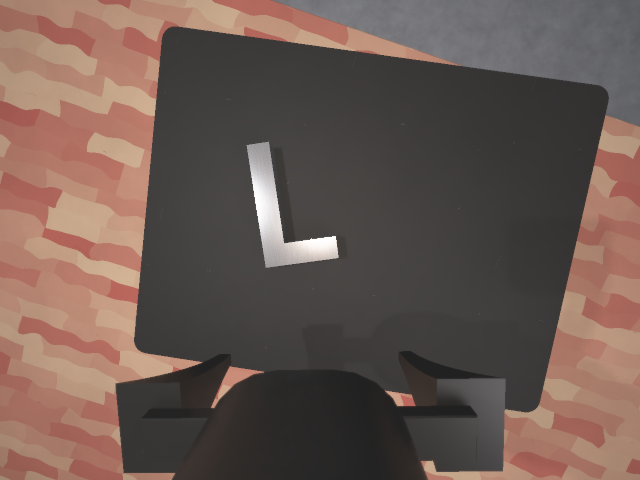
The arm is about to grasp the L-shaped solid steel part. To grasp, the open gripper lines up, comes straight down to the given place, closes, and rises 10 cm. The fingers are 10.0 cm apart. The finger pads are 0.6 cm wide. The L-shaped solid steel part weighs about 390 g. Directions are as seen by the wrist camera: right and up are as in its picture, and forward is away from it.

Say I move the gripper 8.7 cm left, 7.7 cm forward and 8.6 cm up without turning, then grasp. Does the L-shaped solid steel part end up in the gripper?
No
